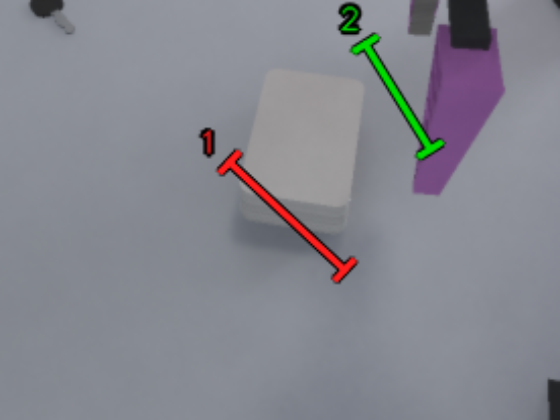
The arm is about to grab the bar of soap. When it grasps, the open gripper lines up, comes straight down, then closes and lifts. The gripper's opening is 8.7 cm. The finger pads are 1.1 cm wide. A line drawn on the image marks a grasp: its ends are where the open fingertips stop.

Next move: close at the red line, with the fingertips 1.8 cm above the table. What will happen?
A finger catches its edge, and pushes it aside.
